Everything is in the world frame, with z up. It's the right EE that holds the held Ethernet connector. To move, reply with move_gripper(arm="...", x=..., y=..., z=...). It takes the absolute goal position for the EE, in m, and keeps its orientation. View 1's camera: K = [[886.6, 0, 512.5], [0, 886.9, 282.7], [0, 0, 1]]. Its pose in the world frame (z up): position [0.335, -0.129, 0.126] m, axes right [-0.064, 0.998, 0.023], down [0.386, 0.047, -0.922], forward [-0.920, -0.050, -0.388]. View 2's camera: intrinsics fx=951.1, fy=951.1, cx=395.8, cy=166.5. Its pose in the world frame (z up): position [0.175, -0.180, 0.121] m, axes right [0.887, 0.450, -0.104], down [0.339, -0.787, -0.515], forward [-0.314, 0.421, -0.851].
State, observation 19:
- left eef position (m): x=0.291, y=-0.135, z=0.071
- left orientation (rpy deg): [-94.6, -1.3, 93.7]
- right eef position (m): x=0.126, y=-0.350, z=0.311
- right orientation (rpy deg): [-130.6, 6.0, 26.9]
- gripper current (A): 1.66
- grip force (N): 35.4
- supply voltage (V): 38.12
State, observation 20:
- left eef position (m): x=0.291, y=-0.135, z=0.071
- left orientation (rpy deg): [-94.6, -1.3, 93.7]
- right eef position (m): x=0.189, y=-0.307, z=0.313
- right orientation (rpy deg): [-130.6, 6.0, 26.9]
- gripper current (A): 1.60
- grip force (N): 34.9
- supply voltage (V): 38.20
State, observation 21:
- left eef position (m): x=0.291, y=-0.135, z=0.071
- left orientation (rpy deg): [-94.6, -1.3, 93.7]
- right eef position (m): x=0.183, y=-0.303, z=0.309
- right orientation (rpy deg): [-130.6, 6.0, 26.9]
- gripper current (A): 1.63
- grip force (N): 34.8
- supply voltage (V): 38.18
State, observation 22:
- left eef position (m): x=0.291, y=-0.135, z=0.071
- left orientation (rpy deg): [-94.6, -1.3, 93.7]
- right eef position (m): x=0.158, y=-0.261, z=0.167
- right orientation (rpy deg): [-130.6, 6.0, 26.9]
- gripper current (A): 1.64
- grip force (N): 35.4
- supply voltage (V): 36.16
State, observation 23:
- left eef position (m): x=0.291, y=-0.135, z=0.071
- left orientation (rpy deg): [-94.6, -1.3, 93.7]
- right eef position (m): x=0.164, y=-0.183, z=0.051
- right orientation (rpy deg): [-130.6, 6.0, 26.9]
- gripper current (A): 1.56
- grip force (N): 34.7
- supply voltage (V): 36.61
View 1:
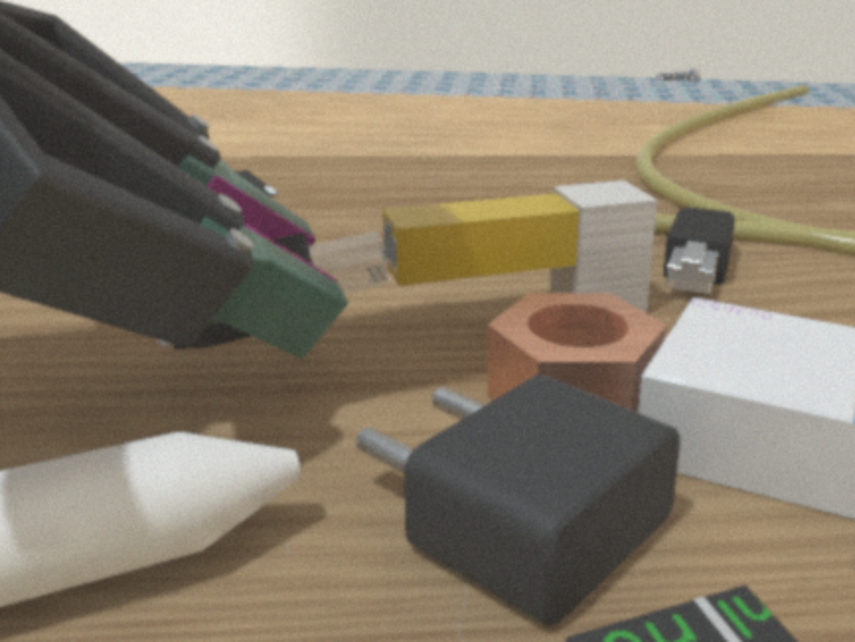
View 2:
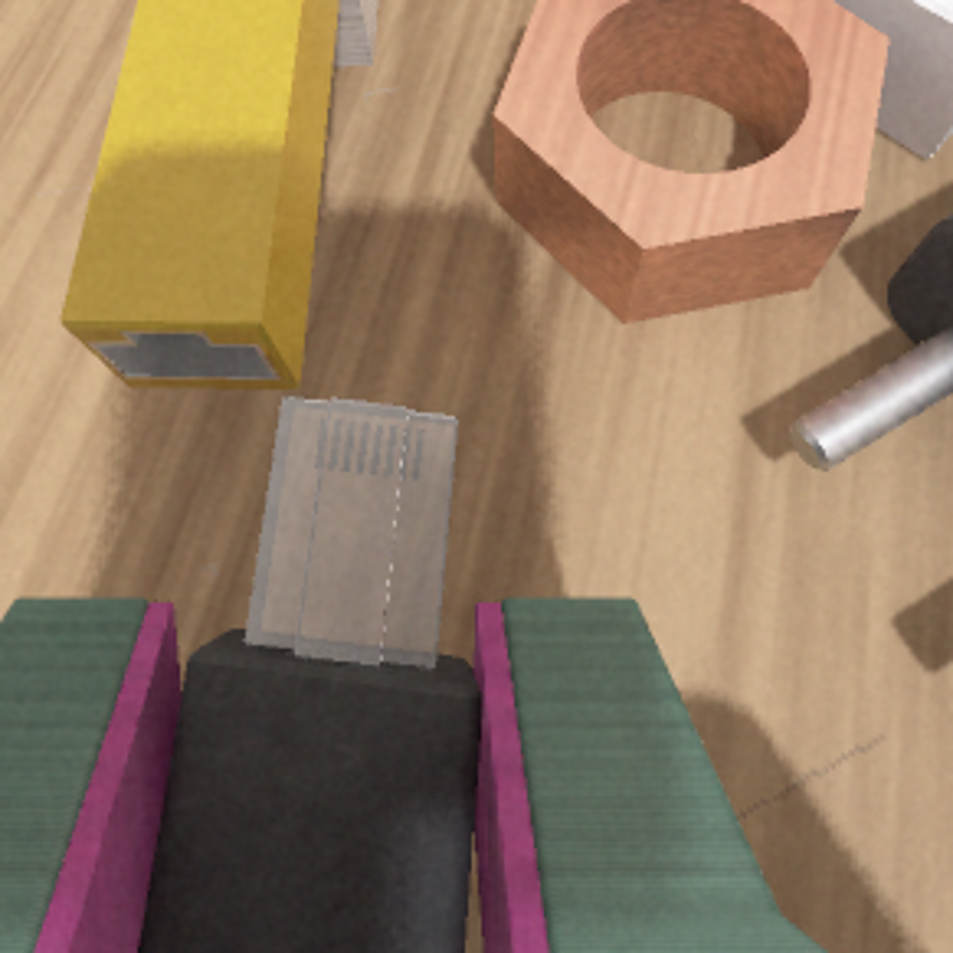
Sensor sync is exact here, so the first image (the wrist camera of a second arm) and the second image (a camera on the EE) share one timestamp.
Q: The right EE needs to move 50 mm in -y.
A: move_gripper(arm="right", x=0.164, y=-0.233, z=0.051)
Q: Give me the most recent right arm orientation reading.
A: [-130.6, 6.0, 26.9]
